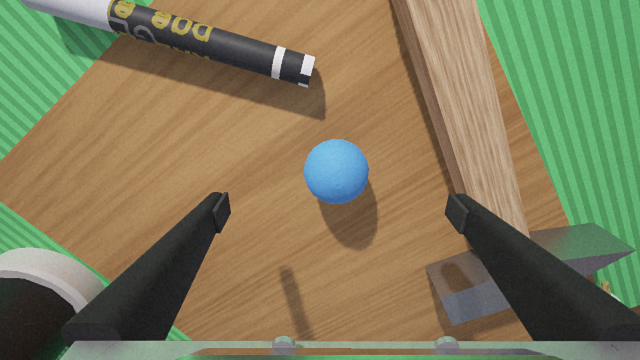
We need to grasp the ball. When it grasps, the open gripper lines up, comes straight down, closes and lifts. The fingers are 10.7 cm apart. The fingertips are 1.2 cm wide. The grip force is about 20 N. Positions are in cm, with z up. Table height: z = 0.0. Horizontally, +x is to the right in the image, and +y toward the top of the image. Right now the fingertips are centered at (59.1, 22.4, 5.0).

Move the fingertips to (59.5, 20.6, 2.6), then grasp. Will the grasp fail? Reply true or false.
true
